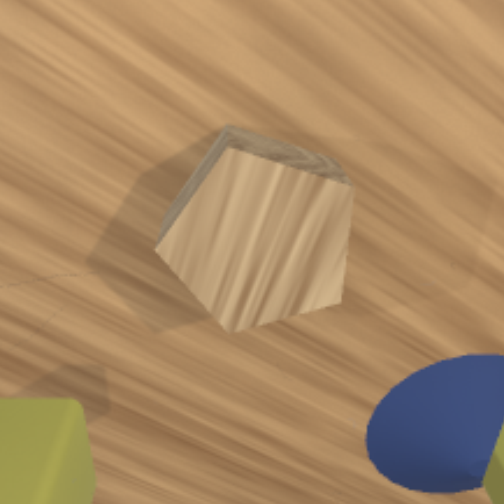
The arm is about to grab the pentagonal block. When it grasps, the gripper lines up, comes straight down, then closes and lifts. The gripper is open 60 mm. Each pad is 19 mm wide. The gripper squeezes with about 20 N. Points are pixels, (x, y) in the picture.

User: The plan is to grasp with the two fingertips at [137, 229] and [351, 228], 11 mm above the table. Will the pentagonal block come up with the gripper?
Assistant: Yes
